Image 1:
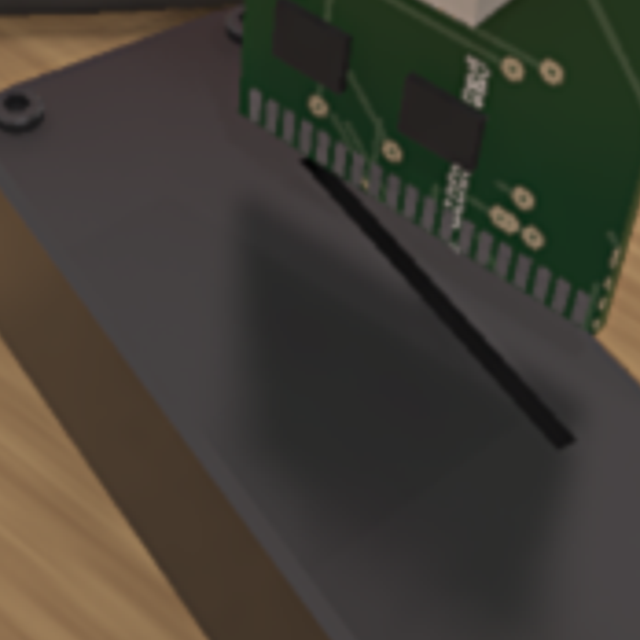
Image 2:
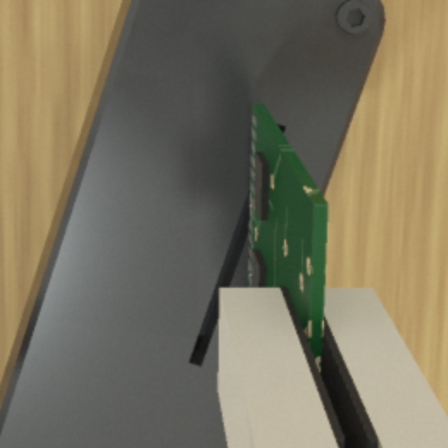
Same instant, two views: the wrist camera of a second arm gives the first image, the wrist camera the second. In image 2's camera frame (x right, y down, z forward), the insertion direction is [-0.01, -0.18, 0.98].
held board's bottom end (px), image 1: (412, 216)
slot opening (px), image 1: (429, 291)
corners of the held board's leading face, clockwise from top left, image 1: (238, 114), (250, 106), (603, 326), (592, 337)
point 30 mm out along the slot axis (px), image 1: (466, 22)
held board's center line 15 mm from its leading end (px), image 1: (434, 84)
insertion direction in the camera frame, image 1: [-0.03, 0.65, 0.76]
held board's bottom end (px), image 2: (254, 234)
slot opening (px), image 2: (236, 247)
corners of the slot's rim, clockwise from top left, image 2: (272, 122), (286, 126), (201, 366), (188, 362)
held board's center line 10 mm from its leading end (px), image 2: (265, 261)
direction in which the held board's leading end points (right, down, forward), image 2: [-0.03, -0.20, 0.98]
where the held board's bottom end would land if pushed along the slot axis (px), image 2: (249, 222)
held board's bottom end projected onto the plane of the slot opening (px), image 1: (407, 257)
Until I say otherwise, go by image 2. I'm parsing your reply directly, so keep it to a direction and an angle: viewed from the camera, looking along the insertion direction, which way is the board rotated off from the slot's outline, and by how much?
counterclockwise 18°
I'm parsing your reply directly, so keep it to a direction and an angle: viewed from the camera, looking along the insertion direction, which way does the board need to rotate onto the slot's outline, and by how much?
clockwise 18°
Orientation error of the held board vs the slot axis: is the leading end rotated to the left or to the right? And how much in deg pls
1° left
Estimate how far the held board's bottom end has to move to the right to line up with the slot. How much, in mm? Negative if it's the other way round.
-3
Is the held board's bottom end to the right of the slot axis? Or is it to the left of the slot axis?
right
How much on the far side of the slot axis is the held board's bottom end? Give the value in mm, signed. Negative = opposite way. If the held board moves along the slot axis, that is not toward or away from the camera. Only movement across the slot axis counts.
-3
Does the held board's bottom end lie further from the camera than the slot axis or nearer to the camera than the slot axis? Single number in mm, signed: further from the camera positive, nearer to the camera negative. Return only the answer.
-3
